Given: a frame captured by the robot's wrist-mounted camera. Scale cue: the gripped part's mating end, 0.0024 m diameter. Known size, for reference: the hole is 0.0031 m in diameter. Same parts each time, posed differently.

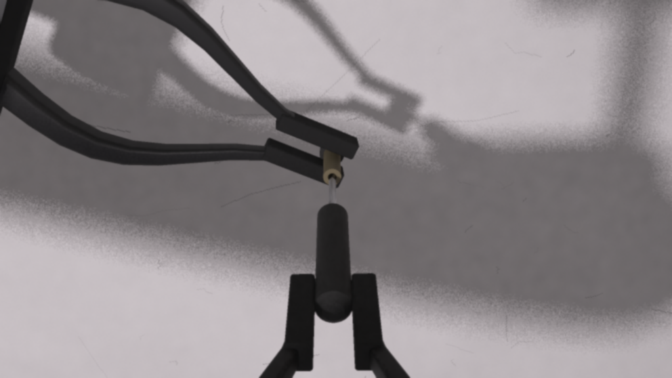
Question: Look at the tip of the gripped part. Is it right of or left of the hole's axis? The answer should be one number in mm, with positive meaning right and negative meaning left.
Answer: 0.0
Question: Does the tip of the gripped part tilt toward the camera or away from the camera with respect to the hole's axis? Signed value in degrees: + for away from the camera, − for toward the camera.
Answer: 0
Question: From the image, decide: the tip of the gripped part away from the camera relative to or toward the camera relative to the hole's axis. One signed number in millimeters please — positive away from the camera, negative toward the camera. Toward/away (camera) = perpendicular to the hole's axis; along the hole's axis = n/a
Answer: 0.0
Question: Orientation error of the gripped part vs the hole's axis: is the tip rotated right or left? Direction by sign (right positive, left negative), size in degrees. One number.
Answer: 0
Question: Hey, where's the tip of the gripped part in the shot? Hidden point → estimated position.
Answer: [332, 177]
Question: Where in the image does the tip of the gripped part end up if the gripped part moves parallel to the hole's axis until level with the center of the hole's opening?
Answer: [332, 177]

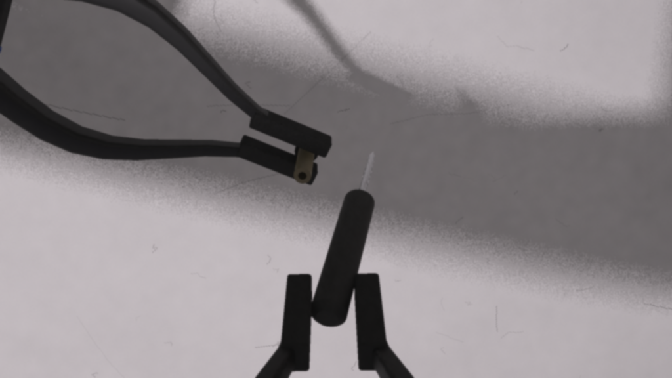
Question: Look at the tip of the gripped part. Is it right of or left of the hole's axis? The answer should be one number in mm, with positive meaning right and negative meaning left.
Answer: +23.7
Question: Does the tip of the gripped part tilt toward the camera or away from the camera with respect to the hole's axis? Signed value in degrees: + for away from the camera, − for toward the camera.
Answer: -8
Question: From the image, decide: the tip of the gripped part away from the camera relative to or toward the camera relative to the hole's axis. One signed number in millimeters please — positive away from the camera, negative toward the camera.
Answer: -14.1
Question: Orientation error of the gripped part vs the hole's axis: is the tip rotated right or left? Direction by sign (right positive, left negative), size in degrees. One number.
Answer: +8
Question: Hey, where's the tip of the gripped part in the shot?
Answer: [373, 152]
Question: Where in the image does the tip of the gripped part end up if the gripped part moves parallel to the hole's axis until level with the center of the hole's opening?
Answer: [373, 144]

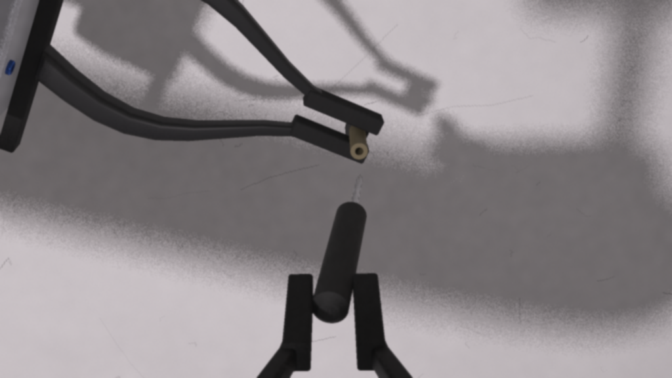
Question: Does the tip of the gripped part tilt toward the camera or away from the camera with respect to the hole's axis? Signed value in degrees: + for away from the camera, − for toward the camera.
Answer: 0
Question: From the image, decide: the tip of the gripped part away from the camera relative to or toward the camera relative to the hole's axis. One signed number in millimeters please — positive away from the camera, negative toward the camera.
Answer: +4.1
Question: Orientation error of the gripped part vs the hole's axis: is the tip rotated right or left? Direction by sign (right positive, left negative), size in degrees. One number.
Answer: +8
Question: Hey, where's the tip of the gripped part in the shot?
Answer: [360, 174]
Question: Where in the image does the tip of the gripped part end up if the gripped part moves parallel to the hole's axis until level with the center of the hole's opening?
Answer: [359, 161]

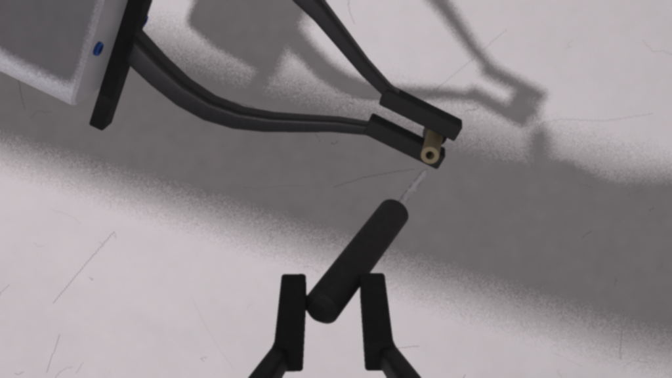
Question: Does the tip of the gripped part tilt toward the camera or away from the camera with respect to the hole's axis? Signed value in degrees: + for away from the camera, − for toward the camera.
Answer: -8
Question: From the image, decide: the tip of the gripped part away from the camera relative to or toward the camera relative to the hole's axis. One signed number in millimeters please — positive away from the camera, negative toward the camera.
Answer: +1.5
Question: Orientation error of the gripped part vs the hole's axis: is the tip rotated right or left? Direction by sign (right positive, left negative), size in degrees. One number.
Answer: +13
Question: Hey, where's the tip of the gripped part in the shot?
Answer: [426, 169]
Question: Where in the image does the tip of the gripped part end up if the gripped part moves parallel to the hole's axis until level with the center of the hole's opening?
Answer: [429, 159]

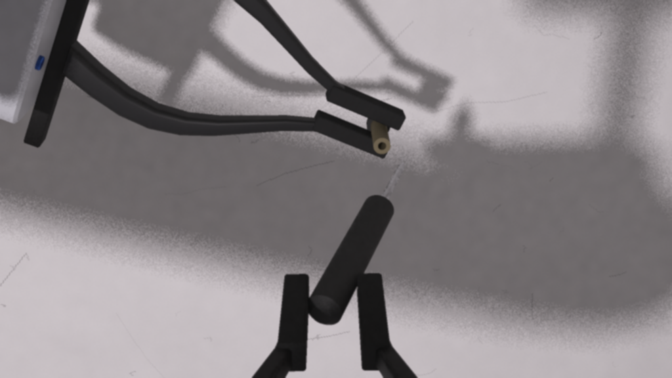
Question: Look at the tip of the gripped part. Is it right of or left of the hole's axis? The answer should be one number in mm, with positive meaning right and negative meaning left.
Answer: +6.3
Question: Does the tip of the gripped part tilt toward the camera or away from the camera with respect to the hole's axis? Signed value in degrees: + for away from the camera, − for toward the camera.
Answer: -2
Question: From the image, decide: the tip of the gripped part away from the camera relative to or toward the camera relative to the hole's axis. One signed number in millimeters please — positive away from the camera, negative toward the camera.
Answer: -0.3
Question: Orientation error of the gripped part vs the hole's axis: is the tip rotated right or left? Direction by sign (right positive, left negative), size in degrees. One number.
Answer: +21
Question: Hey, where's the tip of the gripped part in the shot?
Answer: [403, 161]
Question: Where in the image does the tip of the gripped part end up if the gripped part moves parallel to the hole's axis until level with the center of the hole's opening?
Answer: [399, 141]

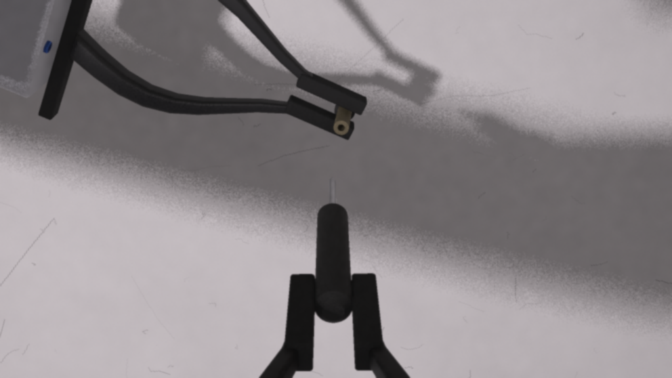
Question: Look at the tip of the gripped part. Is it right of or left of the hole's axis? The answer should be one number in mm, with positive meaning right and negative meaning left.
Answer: +0.6
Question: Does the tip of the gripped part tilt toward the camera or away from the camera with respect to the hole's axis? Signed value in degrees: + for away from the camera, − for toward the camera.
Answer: +1
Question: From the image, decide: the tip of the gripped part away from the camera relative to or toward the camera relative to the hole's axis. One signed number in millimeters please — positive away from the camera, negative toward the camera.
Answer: -0.9
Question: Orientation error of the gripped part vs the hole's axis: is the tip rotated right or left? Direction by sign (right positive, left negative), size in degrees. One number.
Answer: -5
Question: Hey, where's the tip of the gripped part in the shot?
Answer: [332, 177]
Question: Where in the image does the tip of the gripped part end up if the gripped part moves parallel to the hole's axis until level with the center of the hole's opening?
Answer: [343, 126]

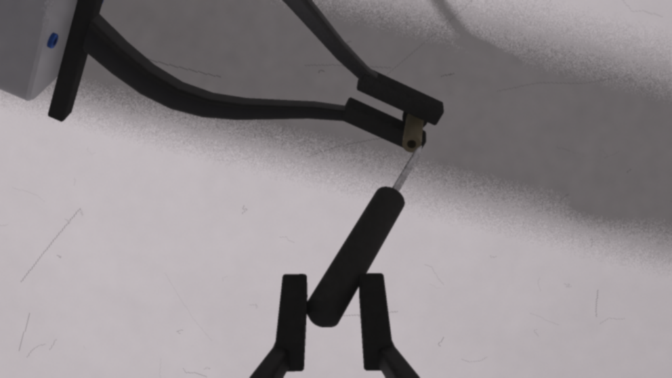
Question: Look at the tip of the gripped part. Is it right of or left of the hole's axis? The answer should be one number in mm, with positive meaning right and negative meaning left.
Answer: +3.3
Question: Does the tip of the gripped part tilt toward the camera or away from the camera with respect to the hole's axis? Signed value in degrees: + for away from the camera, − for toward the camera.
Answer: -9
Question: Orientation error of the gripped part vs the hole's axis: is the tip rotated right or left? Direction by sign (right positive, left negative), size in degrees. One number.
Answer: +15
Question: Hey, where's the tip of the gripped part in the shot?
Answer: [421, 145]
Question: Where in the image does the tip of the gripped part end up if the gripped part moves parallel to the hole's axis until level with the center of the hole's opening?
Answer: [421, 145]

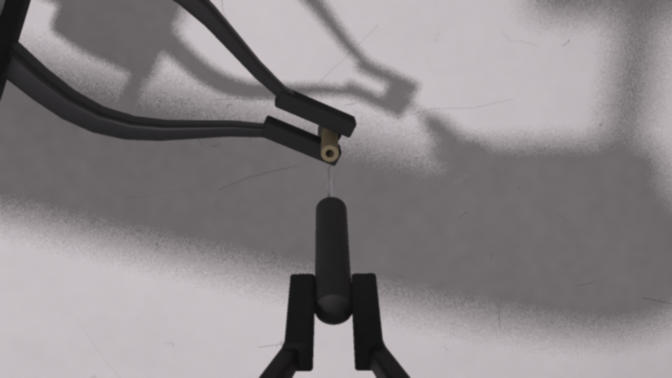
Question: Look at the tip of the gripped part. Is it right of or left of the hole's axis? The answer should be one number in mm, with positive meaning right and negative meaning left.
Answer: +0.1
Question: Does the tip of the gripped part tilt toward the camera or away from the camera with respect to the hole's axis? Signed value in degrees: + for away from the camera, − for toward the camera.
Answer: -4
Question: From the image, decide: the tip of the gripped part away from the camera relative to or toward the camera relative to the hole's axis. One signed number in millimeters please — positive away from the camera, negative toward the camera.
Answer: +1.1
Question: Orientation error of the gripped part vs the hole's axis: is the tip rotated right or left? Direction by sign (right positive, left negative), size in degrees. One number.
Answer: -1
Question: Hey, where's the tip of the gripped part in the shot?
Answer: [330, 166]
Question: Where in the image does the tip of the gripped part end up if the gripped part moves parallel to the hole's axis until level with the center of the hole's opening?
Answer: [330, 156]
